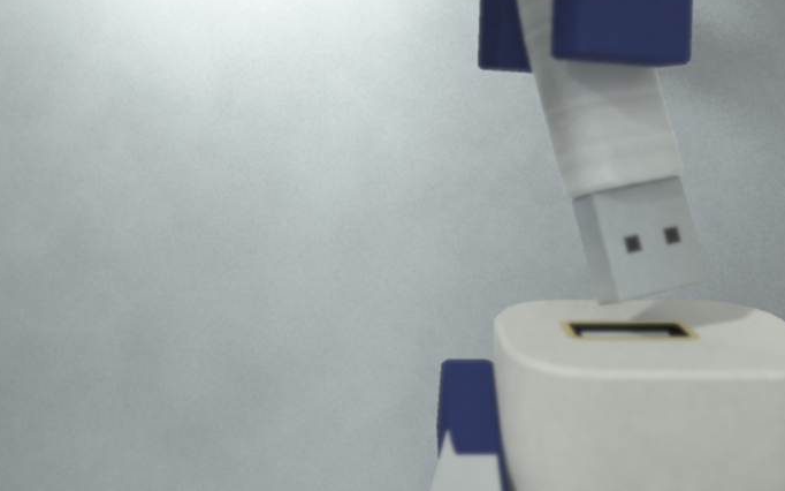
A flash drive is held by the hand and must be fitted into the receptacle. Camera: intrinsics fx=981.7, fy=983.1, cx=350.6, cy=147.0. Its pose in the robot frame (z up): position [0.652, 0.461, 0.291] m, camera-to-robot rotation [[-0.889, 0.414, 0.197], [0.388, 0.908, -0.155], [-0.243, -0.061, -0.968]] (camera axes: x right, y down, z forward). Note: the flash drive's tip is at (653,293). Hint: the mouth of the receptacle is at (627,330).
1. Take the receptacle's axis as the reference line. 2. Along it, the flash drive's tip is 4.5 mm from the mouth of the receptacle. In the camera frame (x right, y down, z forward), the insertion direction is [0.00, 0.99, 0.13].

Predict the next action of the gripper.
Tilt the flash drive's tail end 17° to the right and 13° toward the viewer, pivoting on its tip. Twist it 23° clockwise, as seen from its tail end. Move the flash drive 2.6 mm to the left. Then push it straight in.
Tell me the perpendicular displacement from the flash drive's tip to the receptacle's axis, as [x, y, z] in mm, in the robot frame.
[2.3, -1.2, -0.3]
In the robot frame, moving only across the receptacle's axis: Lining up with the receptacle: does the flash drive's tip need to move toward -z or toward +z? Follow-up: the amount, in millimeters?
0.3 mm -z
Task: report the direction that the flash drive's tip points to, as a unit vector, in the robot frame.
[0.17, 0.98, 0.05]
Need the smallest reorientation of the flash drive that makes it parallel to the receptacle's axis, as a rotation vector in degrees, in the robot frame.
[-13, 3, -16]
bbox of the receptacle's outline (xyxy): [567, 323, 691, 337]
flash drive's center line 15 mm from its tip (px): (618,161)
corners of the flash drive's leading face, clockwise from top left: (597,306), (684,284), (710,280), (621,302)
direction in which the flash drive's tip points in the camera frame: [0.21, 0.96, -0.16]
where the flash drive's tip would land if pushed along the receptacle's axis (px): (652,332)
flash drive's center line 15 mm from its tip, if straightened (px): (658,158)
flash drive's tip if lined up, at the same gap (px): (629,291)
